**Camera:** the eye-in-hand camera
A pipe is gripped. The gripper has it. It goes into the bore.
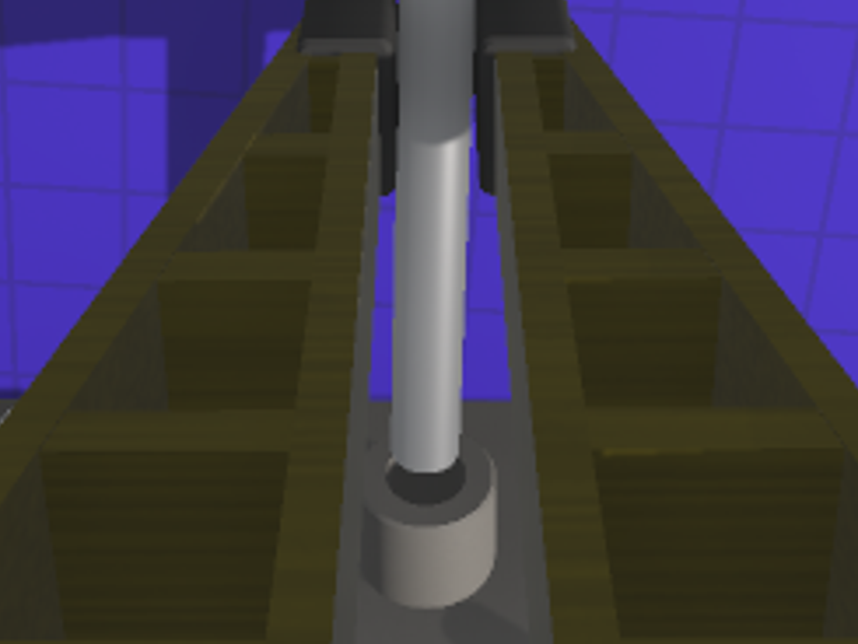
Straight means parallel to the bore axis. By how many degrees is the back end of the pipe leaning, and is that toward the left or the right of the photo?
2°, toward the right.
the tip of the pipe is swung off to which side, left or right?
left
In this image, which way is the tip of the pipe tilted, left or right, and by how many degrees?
Left, 2 degrees
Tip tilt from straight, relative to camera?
2° toward the camera.
